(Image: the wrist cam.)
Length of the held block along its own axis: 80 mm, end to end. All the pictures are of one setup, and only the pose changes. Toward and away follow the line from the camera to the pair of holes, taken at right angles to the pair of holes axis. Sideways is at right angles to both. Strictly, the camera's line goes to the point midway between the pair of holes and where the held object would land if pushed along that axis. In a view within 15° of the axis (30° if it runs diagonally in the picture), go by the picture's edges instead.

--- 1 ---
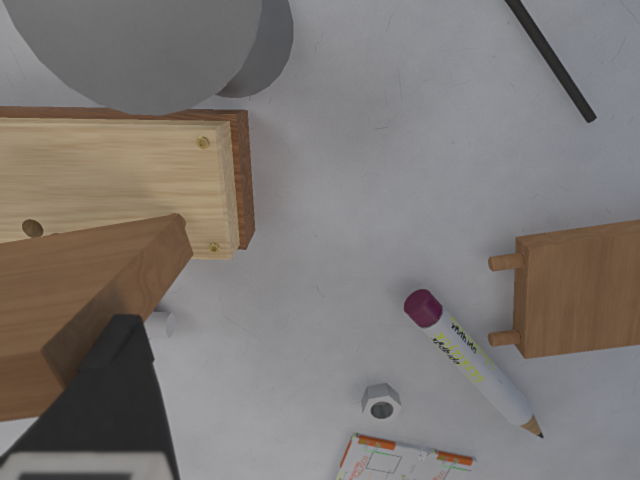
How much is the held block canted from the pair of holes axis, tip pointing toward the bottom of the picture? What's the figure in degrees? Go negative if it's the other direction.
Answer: -1
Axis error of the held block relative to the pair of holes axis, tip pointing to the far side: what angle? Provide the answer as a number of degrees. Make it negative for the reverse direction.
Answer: -1
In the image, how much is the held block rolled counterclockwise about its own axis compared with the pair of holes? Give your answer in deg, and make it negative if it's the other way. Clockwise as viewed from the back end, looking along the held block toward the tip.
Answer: 11
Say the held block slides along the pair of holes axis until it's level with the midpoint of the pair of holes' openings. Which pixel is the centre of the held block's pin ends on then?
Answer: (121, 228)

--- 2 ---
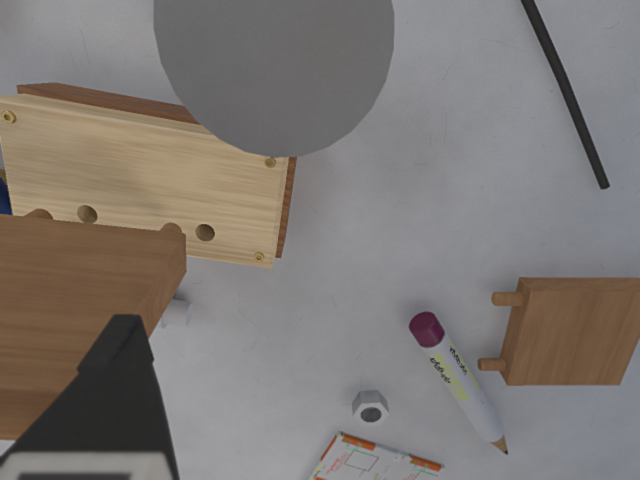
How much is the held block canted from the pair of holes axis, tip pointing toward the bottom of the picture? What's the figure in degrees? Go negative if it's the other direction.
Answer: -2
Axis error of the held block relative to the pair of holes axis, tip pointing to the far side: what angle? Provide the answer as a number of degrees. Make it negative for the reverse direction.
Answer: 0
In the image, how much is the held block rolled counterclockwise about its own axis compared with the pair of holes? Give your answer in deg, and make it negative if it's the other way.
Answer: 2
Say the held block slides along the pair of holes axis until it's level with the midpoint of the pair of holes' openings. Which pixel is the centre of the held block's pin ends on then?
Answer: (121, 214)

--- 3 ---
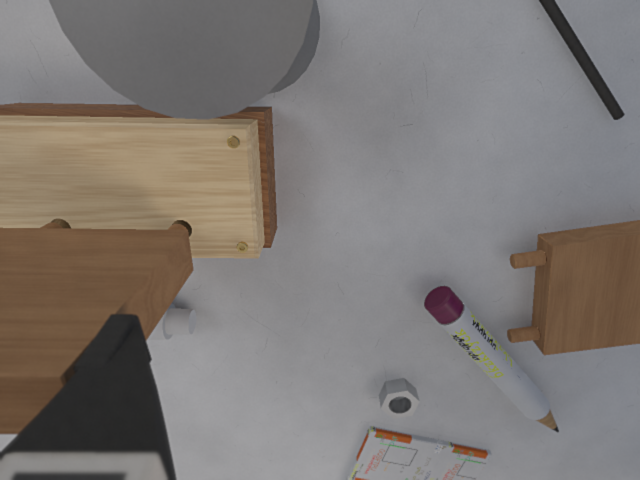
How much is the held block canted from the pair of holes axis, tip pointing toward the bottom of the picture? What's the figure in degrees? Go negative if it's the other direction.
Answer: 0
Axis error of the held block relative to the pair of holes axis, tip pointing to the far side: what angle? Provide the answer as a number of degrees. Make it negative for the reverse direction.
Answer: 0
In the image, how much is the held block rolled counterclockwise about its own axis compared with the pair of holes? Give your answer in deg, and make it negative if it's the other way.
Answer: 0
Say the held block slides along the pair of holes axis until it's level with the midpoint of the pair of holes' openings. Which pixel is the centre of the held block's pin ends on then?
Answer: (121, 228)

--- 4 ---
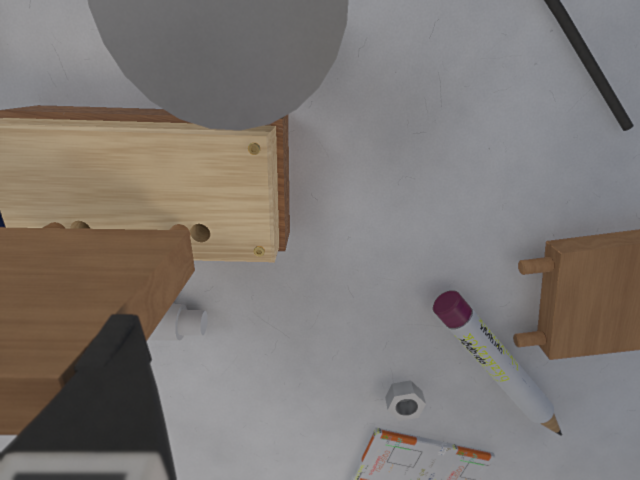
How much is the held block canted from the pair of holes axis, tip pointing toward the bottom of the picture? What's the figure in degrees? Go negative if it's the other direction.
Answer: 0
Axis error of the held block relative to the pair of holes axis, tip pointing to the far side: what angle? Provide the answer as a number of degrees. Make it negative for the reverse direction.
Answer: -1
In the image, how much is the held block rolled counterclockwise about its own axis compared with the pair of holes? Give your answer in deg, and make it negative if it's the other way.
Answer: 1
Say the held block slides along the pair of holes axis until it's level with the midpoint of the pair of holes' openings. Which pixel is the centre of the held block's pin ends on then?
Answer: (125, 227)

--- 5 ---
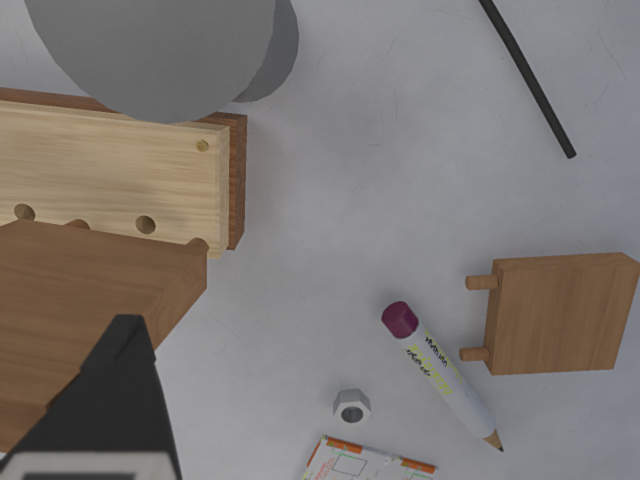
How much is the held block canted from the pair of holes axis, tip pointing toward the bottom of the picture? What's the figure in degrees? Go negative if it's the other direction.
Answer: 4
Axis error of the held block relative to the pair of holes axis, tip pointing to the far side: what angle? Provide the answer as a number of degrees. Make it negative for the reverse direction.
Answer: -6
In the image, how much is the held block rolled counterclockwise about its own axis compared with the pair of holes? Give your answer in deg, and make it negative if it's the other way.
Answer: -1
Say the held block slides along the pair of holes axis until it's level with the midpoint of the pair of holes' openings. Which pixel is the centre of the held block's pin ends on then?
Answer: (149, 229)

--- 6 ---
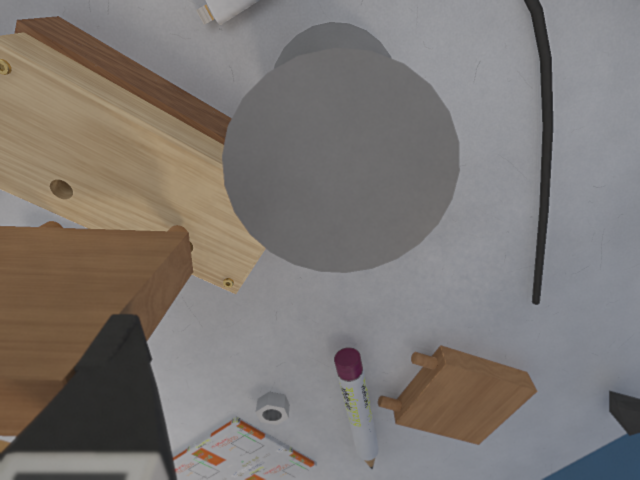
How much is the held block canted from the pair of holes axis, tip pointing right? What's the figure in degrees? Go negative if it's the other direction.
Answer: 6
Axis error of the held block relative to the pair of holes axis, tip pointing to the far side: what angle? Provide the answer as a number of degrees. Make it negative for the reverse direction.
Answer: 6
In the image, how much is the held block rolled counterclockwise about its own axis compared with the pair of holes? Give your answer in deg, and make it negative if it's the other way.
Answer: 30
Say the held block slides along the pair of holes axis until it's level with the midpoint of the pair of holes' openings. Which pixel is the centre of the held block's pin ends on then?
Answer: (121, 227)

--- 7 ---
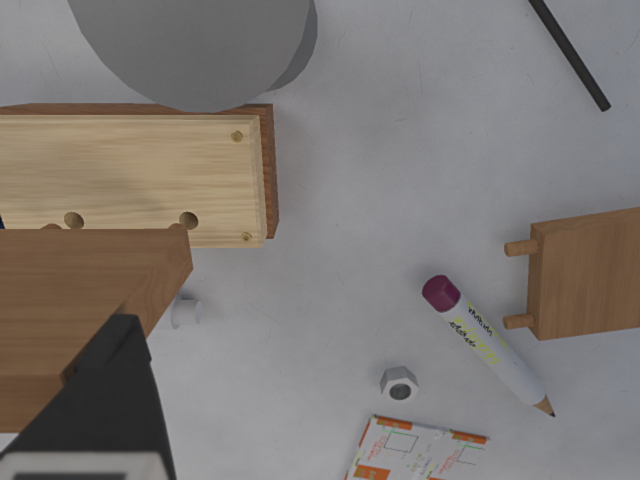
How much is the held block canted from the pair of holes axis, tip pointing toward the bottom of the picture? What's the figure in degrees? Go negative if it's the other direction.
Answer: 0
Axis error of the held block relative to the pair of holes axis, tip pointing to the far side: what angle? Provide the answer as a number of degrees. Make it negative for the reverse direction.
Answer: 0
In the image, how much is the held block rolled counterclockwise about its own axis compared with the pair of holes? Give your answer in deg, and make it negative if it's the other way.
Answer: 0
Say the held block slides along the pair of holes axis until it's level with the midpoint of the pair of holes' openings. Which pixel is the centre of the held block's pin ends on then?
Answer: (131, 220)

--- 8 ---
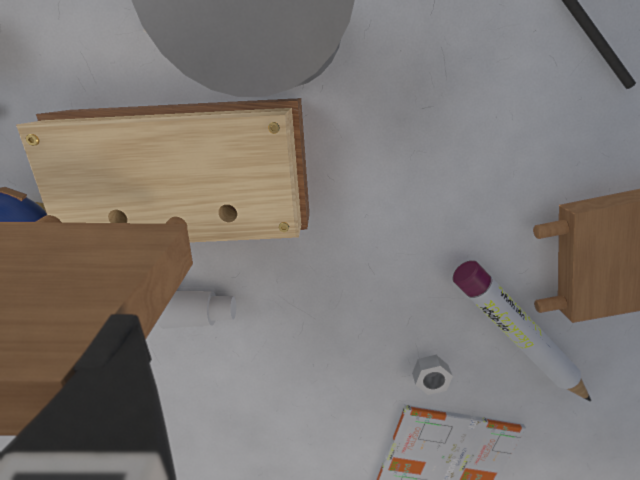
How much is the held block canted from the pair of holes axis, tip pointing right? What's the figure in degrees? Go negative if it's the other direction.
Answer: 0
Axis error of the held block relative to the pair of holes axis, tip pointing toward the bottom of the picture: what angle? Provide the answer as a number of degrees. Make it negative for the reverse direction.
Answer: -4
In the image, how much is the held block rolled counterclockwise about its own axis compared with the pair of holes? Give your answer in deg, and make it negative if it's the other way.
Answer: -4
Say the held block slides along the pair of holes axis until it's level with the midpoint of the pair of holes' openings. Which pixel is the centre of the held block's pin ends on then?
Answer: (136, 210)
